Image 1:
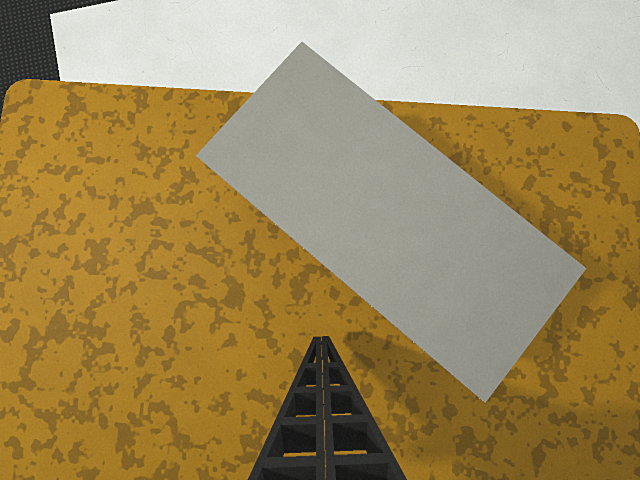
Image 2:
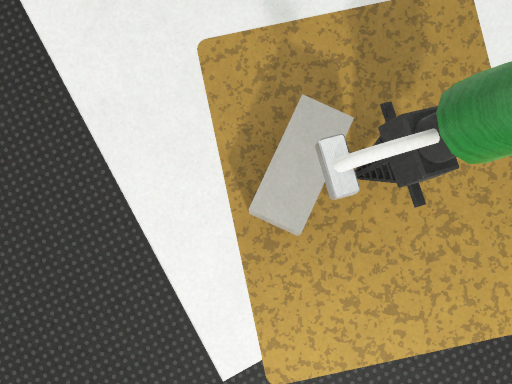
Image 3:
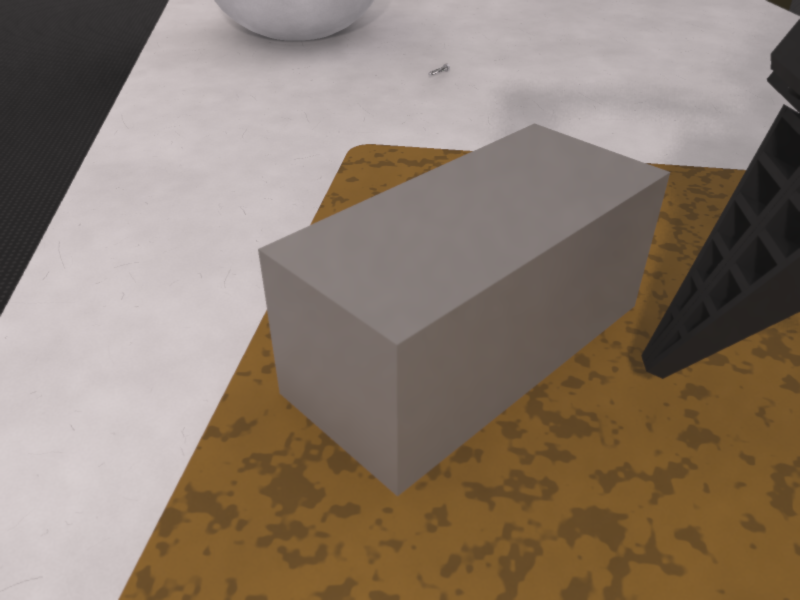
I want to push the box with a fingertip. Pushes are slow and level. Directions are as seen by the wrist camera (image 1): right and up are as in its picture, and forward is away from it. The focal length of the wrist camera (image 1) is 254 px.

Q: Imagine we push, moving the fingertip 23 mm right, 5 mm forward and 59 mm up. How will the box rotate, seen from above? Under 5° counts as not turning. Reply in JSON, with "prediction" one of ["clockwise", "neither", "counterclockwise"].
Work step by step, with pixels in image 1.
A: The push goes from (321, 341) to (363, 230).
In image 1, it goes mostly up.
The center of mass is at (370, 223). Projected to the push's height, it's at (365, 227).
The push's line passes through the center of mass.
Pushing up, through the center of mass, slides it with almost no turn.
Answer: {"prediction": "neither"}

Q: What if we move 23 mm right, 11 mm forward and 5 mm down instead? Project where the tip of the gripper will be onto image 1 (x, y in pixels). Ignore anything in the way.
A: (361, 342)

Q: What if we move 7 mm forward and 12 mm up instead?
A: (321, 314)

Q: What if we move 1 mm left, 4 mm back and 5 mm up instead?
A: (318, 334)

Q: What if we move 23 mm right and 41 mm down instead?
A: (364, 418)

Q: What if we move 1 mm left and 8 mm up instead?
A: (318, 325)
